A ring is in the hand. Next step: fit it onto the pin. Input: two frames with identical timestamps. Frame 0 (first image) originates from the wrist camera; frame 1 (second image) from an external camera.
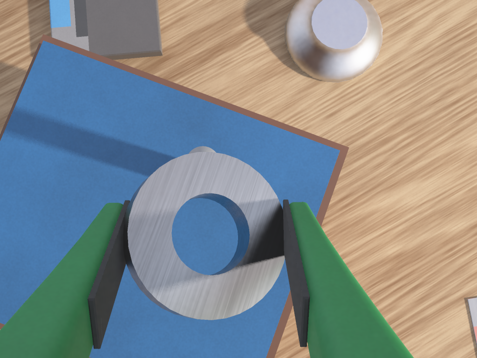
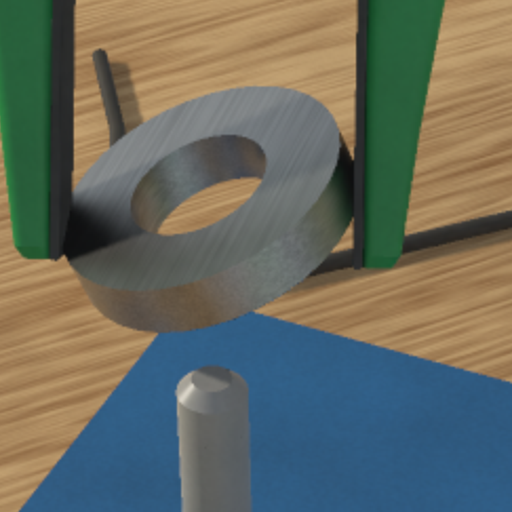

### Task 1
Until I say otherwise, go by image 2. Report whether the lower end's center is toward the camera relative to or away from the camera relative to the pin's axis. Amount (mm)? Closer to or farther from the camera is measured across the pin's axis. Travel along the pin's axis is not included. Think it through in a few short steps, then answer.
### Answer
Lower end at (220, 227), pin at (211, 378)
Gap along the axis ≈ 8.8 mm
Pushed straight on, it lands at (222, 282)
Its miss has a component of 95.1 px away from the camera
Scale that way ≈ 5.02 px/mm
Offset = 95.1 / 5.02 = 18.9 mm
=> away, 18.9 mm

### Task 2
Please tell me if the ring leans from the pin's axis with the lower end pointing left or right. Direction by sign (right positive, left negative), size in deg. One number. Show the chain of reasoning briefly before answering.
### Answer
Lower end at (220, 227)
10 mm back along its center line: (189, 168)
If it were straight, that would be at (217, 161)
The difference has a component of 28.3 px left
At about 8.09 px/mm, that's 28.3 / 8.09 = 3.5 mm
Its back end leans asin(3.5 / 10) = 20° that way, so its lower end points right
=> 20

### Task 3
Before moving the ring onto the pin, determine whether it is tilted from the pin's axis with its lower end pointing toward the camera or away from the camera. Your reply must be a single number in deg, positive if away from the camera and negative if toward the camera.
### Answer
2
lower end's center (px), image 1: (201, 236)
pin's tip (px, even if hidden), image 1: (202, 161)
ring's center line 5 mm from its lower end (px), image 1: (208, 234)
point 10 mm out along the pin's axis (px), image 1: (200, 155)
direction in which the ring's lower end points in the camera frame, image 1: [-0.36, 0.18, 0.92]
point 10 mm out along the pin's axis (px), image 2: (209, 313)
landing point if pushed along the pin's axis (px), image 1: (203, 236)
